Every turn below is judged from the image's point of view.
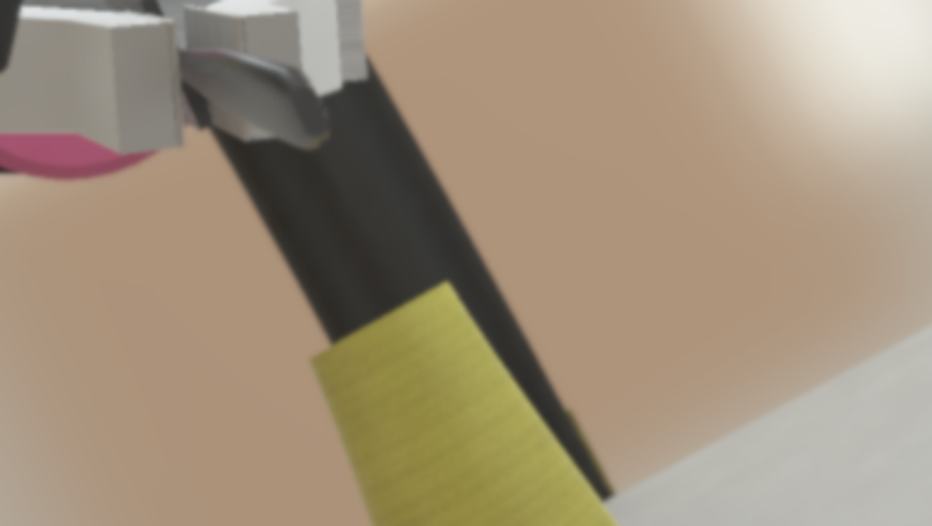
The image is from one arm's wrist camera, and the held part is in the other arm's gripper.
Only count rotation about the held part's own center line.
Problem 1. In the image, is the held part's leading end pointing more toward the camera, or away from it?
Toward
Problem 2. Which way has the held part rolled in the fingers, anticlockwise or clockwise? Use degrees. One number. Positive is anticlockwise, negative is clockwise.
+21
